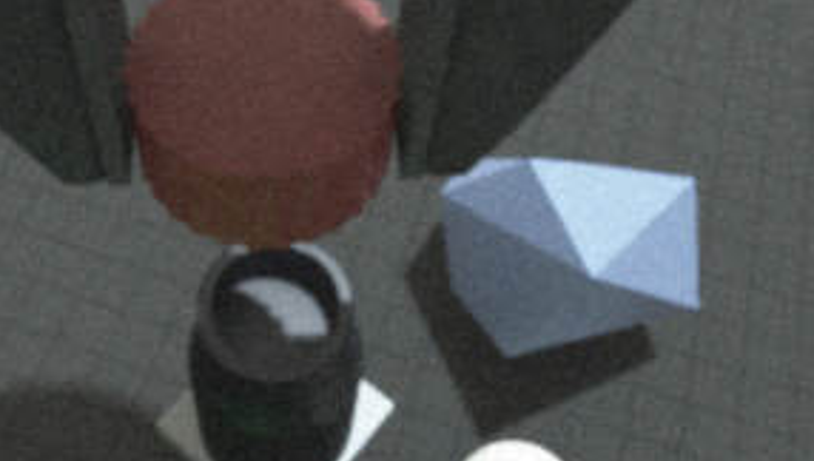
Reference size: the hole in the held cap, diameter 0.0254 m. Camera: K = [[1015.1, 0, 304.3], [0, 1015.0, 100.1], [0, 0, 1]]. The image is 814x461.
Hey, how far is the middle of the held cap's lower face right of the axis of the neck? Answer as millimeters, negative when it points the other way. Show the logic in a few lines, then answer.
Lower end at (265, 138), neck at (275, 303)
Gap along the axis ≈ 42.6 mm
Pushed straight on, it lands at (268, 301)
Its miss has a component of 7.3 px left
Scale that way ≈ 6.74 px/mm
Offset = 7.3 / 6.74 = 1.1 mm
Answer: -1.1
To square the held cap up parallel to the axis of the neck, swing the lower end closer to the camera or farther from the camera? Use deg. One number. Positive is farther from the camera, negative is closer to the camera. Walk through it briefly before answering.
Lower end at (265, 138)
10 mm back along its center line: (264, 85)
If it were straight, that would be at (264, 85)
The difference has a component of 0.0 px farther from the camera
At about 7.38 px/mm, that's 0.0 / 7.38 = 0.0 mm
Its back end leans asin(0.0 / 10) = 0° that way
Answer: 0
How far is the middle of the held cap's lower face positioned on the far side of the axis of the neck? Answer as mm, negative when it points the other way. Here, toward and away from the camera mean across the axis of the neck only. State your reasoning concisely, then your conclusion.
Lower end at (265, 138), neck at (275, 303)
Gap along the axis ≈ 42.6 mm
Pushed straight on, it lands at (268, 301)
Its miss has a component of 1.7 px farther from the camera
Scale that way ≈ 6.19 px/mm
Offset = 1.7 / 6.19 = 0.3 mm
Answer: 0.3
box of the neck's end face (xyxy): [199, 236, 351, 376]
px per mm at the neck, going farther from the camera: 6.2
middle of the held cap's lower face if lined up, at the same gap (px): (274, 140)
